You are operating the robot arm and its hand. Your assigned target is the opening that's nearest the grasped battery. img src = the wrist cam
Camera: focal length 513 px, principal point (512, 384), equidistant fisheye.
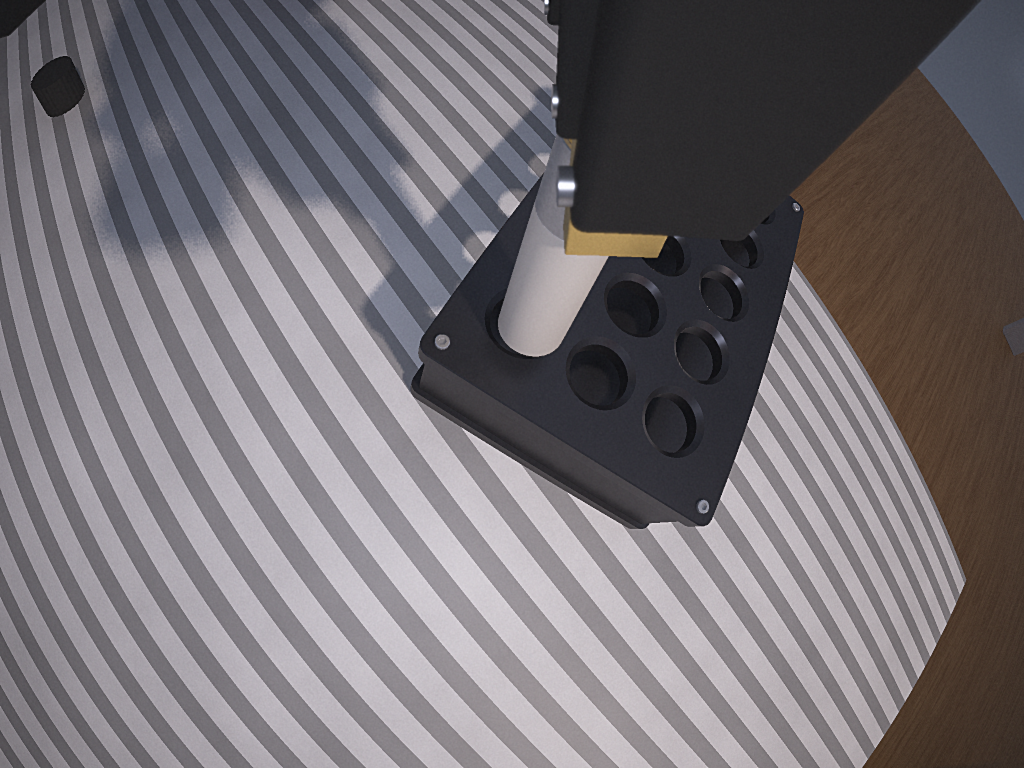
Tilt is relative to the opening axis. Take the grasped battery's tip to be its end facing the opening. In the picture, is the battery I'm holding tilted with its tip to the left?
No
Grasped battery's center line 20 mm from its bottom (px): (549, 284)
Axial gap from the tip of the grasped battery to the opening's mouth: 8 mm
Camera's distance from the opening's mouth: 14.8 cm
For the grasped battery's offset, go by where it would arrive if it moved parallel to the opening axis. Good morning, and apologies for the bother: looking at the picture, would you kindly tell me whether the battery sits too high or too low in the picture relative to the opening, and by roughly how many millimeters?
Too low, by 5 mm
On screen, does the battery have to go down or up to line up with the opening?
Up
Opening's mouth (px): (523, 321)
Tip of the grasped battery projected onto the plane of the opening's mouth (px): (523, 337)
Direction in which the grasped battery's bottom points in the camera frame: [-0.18, 0.41, 0.89]
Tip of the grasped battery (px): (531, 326)
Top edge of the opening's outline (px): (523, 292)
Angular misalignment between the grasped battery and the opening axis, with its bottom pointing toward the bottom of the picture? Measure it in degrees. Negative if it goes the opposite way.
8.3
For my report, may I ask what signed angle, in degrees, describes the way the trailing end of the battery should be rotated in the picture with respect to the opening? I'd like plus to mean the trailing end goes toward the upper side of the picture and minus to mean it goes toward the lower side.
-8.3°
